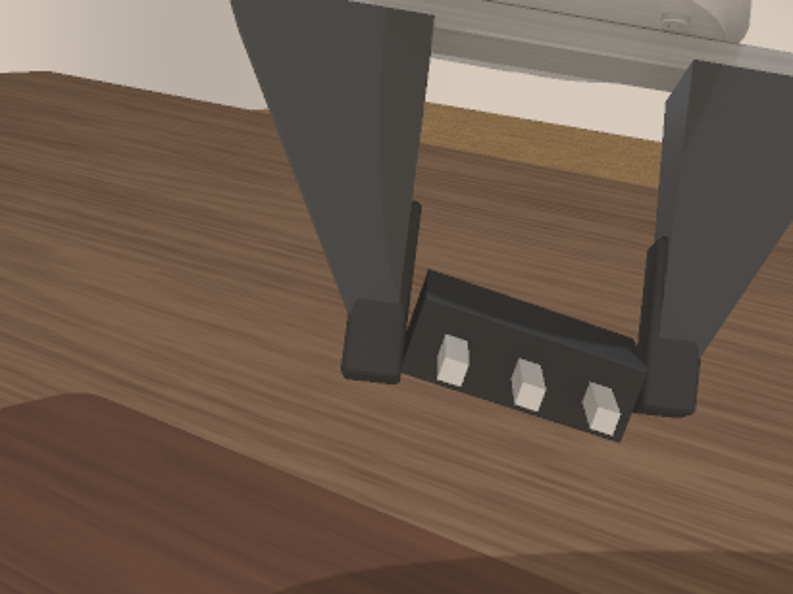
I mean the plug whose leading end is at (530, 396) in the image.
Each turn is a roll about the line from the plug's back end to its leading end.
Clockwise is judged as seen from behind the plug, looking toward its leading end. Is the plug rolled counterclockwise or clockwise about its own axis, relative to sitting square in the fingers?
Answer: Counterclockwise
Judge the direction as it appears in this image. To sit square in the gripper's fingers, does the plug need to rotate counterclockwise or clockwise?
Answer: Counterclockwise
